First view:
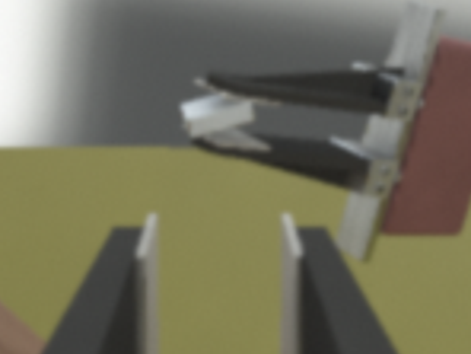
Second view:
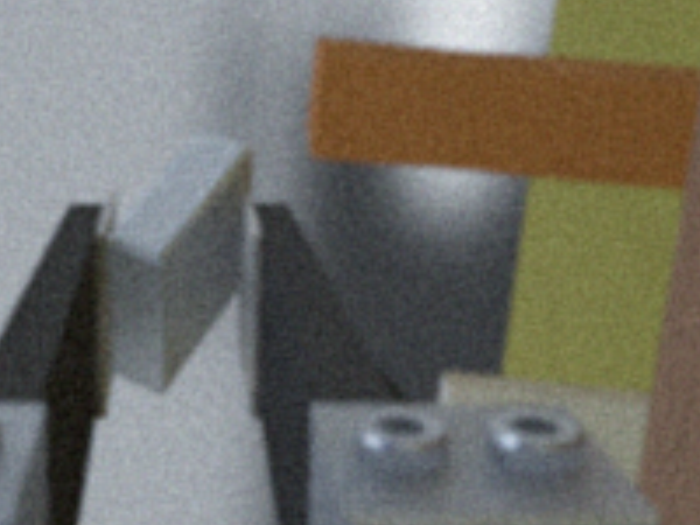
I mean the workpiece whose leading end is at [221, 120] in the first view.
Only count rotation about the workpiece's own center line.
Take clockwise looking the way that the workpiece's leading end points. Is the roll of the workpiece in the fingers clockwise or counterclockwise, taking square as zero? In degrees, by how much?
29° clockwise

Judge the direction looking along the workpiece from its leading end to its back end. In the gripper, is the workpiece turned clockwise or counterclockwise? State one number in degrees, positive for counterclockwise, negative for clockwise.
29

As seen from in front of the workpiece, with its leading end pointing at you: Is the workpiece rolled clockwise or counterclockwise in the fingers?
Counterclockwise

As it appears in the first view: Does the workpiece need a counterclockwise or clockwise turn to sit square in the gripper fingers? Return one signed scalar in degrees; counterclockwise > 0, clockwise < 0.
-29
